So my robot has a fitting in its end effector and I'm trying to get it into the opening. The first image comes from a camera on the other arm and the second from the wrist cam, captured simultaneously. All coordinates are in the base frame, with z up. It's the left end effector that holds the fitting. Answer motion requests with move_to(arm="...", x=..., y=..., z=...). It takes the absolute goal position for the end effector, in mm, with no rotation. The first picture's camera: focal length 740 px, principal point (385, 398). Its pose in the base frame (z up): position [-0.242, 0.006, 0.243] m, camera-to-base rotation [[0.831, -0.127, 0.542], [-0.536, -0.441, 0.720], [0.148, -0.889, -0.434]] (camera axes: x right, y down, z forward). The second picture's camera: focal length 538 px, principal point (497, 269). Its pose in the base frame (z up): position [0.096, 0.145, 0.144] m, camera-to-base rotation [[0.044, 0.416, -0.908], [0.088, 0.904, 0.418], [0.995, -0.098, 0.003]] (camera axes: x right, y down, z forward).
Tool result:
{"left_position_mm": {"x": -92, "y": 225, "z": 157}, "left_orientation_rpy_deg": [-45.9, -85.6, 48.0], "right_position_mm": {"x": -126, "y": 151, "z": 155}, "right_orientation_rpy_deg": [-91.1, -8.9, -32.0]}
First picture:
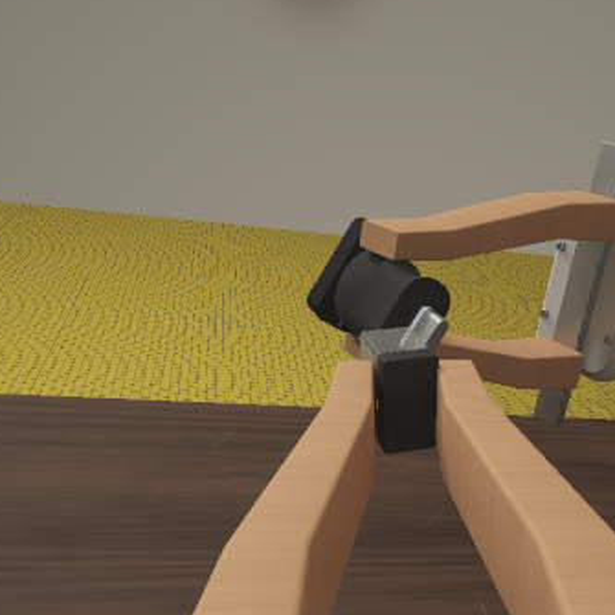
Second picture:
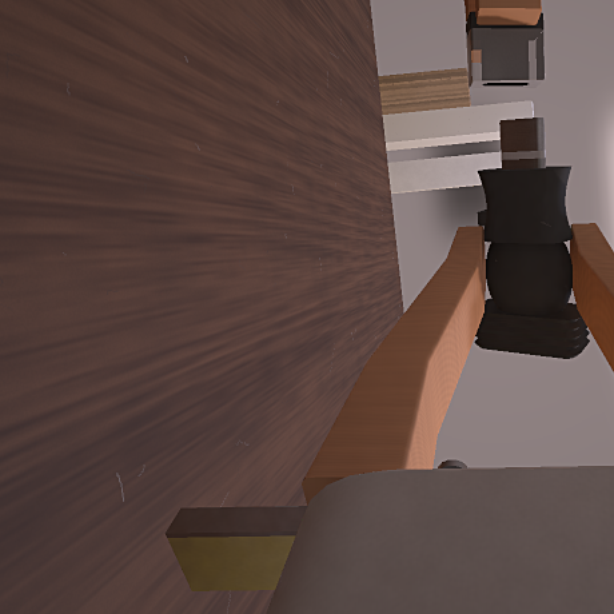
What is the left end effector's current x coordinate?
-92 mm
